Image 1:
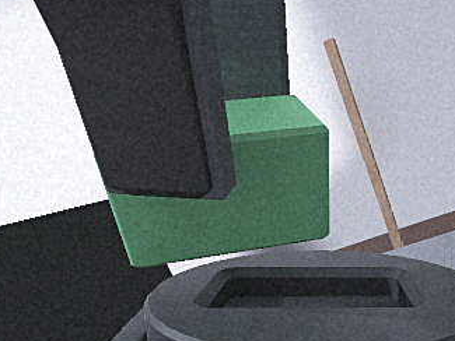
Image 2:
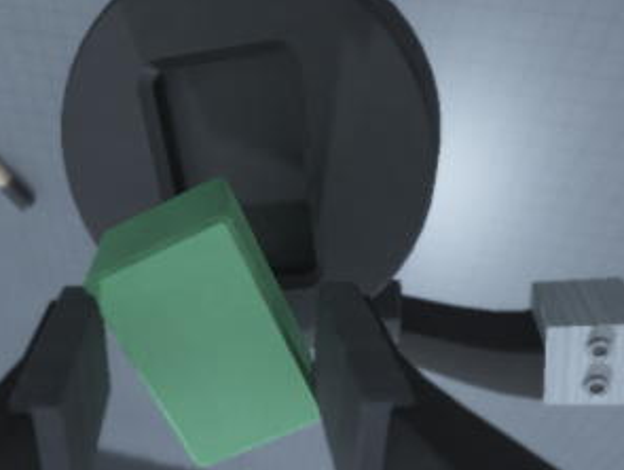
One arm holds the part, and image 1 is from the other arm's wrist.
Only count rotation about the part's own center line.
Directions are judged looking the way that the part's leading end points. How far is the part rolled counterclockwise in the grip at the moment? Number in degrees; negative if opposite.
+26
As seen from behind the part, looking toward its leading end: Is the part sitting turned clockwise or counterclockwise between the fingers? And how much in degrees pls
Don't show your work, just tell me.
counterclockwise, 26°
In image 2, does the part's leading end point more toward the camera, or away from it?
away
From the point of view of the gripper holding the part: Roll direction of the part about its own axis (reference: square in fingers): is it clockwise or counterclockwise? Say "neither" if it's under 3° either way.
counterclockwise
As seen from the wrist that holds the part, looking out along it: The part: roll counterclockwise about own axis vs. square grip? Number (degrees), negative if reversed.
+26
